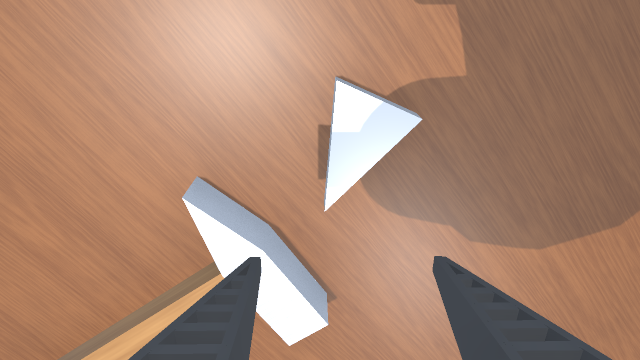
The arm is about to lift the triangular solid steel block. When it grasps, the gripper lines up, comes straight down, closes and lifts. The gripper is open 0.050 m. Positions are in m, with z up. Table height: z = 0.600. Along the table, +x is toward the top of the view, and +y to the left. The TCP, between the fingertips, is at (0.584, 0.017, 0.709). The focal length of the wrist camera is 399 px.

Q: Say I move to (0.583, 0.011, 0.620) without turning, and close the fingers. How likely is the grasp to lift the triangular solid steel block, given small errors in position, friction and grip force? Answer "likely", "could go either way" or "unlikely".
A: unlikely

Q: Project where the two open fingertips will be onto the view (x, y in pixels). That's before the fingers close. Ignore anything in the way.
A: (295, 161) and (396, 161)

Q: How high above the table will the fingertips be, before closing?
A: 0.020 m
